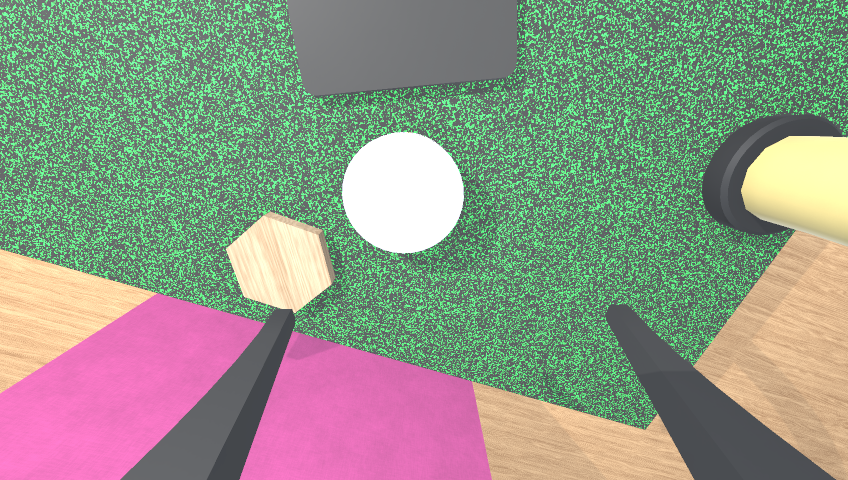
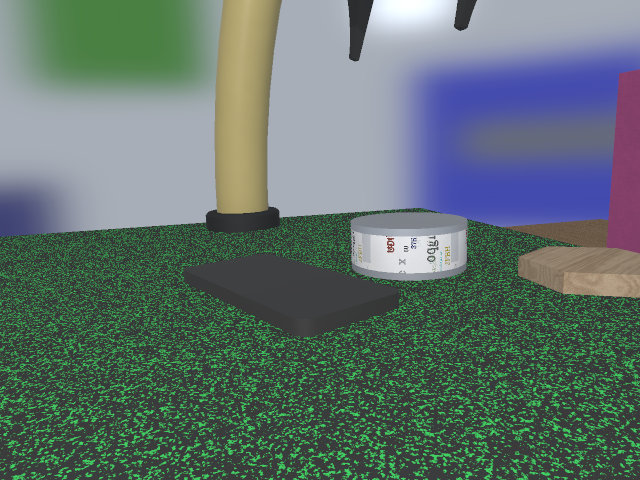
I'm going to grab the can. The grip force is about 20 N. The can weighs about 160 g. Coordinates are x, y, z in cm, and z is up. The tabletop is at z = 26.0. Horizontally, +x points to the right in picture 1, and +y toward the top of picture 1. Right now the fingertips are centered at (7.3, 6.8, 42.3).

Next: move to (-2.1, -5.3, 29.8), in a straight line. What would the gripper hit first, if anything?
Nothing

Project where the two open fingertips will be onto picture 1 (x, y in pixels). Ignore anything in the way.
(253, 361) and (386, 359)

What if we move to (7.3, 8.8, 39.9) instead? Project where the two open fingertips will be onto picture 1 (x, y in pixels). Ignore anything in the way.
(308, 238) and (585, 235)

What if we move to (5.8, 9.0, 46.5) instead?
(126, 334) and (665, 327)

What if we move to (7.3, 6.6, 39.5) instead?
(317, 284) and (572, 281)

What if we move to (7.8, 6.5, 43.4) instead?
(300, 343) and (641, 338)
